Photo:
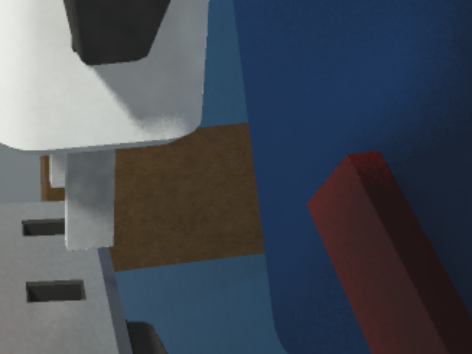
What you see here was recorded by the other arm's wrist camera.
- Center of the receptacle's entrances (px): (51, 257)
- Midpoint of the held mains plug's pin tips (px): (79, 213)
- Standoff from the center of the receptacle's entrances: 10.5 mm
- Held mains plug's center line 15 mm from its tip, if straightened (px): (79, 123)
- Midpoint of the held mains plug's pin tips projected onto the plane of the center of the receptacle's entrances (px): (79, 272)

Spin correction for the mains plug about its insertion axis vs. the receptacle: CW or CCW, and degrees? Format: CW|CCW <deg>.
CW 4

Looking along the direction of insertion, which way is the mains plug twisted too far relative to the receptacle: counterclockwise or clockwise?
counterclockwise

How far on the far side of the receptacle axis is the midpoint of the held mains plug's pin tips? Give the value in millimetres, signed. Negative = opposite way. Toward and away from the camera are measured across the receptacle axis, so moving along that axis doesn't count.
-2.8

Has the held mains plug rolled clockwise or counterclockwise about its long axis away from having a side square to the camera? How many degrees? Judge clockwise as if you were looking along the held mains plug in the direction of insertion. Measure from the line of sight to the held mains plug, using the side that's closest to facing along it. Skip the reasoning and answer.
12 degrees counterclockwise
